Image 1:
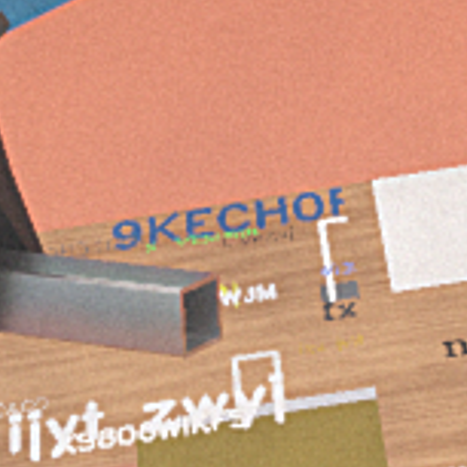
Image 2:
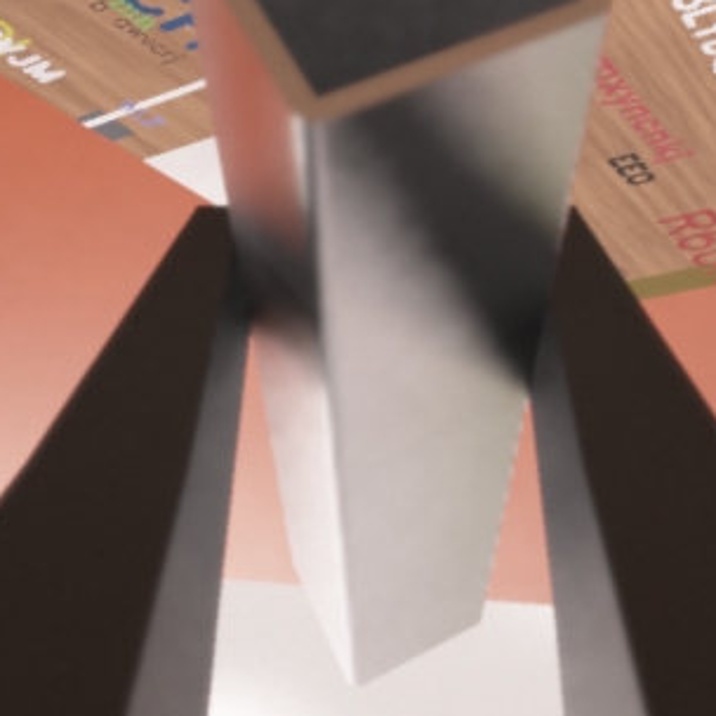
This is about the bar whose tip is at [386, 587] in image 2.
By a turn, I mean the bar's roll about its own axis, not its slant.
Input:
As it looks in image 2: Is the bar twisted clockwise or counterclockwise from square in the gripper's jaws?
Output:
Counterclockwise

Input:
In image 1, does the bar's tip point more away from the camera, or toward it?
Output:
Toward
